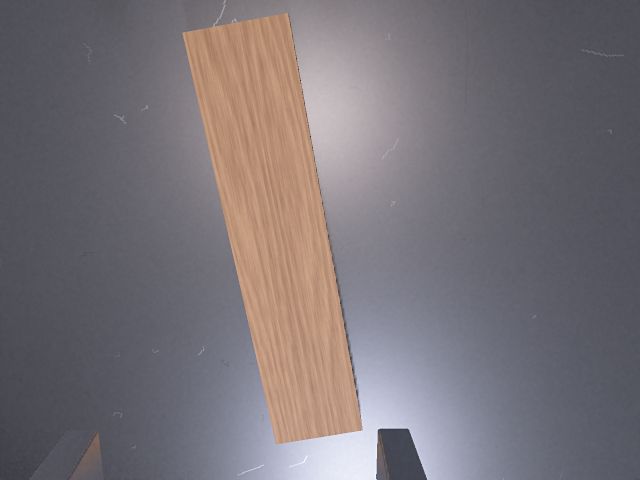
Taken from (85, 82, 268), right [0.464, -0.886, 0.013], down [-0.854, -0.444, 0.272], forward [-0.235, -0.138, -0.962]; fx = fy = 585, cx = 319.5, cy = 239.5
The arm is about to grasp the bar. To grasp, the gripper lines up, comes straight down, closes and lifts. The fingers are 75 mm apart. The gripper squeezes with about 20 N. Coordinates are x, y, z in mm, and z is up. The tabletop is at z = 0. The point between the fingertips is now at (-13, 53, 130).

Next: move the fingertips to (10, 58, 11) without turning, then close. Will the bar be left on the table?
No.

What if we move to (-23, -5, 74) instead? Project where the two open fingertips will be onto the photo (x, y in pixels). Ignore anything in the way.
(284, 443) and (480, 441)

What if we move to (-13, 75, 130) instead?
(24, 424) and (306, 422)

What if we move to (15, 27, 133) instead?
(230, 421) and (515, 419)
